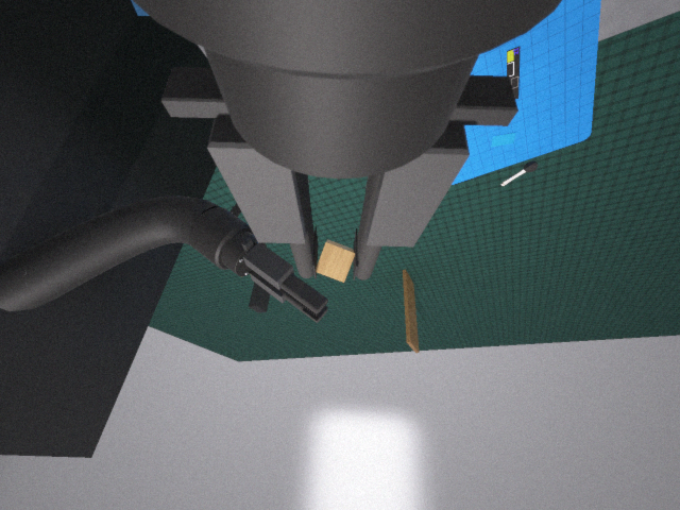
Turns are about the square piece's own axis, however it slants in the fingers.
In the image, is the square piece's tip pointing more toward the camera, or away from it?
away

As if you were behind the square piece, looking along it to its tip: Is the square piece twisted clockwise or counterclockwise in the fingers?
clockwise

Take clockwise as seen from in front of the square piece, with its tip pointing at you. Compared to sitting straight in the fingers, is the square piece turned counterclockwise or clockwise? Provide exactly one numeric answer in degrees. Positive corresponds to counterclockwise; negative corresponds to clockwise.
+19.2
